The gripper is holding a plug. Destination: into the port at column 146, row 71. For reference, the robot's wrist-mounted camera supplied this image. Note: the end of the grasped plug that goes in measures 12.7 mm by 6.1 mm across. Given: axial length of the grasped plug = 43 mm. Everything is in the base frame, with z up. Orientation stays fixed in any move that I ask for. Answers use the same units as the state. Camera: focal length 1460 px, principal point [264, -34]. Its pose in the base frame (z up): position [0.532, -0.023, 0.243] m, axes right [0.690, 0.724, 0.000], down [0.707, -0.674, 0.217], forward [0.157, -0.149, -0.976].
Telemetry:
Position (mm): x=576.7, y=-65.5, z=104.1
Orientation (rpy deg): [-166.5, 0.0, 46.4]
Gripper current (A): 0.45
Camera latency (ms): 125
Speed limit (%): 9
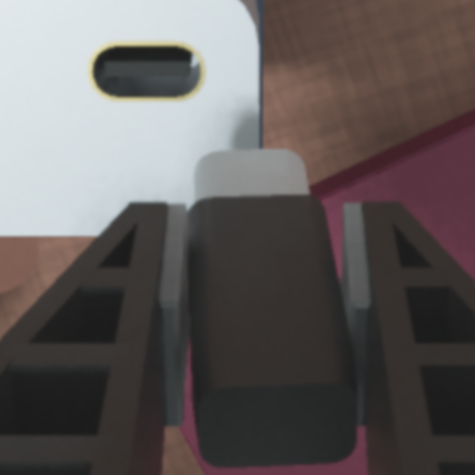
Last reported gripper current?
0.45 A

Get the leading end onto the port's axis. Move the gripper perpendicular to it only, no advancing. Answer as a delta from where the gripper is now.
x=-14.8, y=-3.0, z=0.0

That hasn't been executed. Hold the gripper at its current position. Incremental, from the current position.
x=0.0, y=0.0, z=0.0
